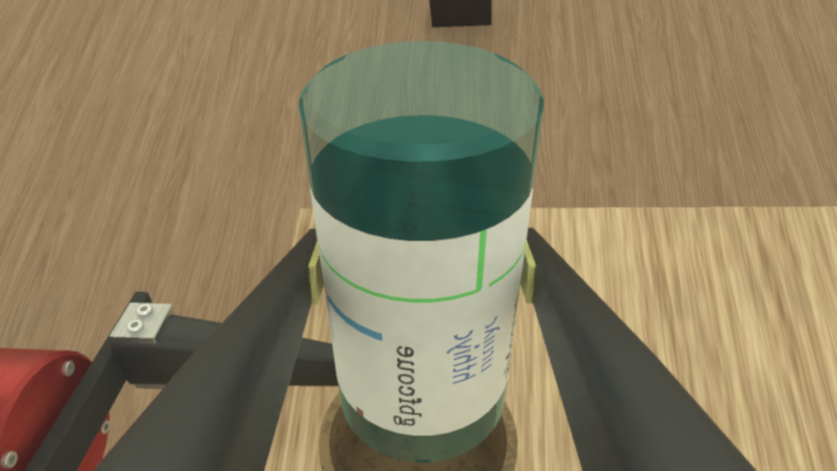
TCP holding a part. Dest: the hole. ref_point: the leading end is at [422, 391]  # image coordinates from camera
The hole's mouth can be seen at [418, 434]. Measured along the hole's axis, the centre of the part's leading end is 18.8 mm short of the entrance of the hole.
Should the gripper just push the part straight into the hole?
Yes. It's lined up and straight, so slide it straight in.
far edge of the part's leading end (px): [421, 335]
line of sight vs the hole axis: 33°
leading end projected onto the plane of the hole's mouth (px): [422, 429]
